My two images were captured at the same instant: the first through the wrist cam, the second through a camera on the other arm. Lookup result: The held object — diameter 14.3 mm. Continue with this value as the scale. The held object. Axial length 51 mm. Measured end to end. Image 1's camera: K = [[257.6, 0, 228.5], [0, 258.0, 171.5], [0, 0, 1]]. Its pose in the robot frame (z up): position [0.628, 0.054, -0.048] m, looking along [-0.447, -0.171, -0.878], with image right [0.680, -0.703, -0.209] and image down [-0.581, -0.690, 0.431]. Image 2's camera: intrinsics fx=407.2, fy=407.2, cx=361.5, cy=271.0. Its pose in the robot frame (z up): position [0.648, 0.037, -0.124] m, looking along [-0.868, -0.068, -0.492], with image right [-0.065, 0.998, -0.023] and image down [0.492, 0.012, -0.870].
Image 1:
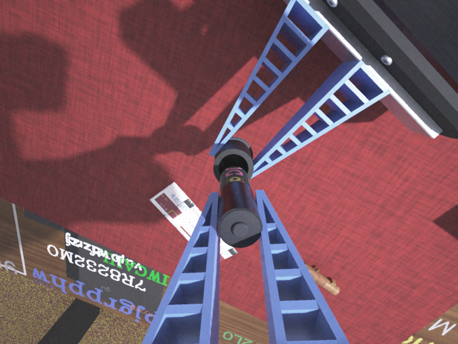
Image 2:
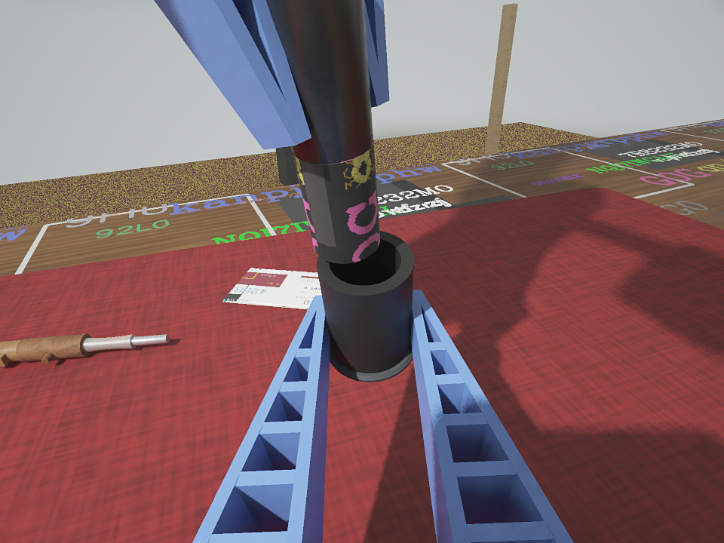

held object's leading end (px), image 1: [234, 179]
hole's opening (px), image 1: [233, 168]
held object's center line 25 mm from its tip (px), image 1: [236, 198]
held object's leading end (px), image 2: [346, 241]
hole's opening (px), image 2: [365, 259]
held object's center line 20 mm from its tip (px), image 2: [334, 157]
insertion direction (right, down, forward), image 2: [0.06, 0.72, 0.69]
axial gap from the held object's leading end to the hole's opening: 2.2 mm
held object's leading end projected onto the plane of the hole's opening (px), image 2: [347, 249]
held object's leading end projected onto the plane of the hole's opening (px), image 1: [234, 178]

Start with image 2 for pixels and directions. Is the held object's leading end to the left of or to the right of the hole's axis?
left

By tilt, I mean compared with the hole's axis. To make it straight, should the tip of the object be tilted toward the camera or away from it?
The tip should be tilted 2° toward the camera.

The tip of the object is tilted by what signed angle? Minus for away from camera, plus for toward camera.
-2°

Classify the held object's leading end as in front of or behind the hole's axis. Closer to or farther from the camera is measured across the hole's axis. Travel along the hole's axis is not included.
behind

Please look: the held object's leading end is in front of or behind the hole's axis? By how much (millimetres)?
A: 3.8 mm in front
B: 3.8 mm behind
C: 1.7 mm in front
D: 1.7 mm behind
B

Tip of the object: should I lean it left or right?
Left.

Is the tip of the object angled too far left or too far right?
Too far right
